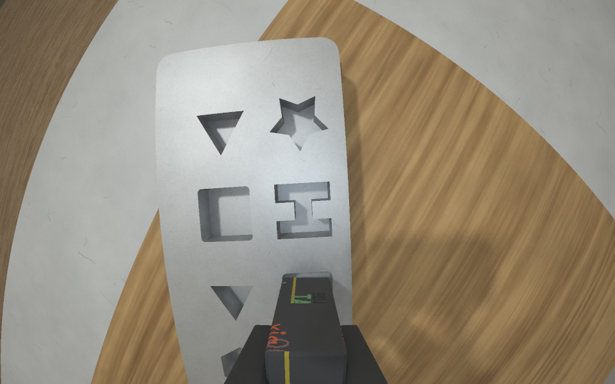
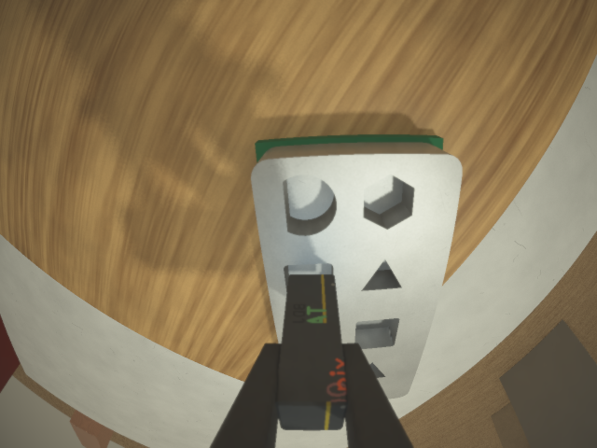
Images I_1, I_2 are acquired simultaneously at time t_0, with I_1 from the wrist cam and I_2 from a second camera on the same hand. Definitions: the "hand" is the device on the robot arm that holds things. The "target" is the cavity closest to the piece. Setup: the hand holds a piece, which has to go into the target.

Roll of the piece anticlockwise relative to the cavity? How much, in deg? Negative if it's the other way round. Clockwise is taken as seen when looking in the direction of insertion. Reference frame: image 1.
-3.1
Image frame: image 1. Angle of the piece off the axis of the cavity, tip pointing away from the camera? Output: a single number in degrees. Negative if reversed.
0.0
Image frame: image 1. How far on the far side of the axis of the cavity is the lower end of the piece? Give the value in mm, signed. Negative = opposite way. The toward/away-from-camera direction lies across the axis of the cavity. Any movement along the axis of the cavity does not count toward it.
-0.6
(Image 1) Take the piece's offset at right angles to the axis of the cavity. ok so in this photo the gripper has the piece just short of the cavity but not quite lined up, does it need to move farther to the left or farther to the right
farther to the right
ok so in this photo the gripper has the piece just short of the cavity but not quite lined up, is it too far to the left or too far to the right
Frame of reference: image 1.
too far to the left
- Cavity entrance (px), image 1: (308, 295)
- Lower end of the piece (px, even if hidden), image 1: (305, 298)
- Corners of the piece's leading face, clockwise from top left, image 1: (284, 278), (327, 278), (326, 317), (285, 317)
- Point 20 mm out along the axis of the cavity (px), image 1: (308, 313)
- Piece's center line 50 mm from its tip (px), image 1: (305, 359)
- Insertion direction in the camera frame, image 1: [0.00, -0.06, 1.00]
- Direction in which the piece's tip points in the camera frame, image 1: [0.00, -0.06, 1.00]
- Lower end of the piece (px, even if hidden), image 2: (311, 291)
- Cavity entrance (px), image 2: (309, 284)
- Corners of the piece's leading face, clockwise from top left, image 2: (290, 274), (332, 274), (331, 305), (292, 305)
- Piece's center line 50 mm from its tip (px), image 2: (311, 385)
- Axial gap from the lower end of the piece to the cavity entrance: 4.5 mm
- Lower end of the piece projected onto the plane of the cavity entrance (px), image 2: (311, 285)
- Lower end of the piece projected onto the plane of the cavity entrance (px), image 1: (305, 294)
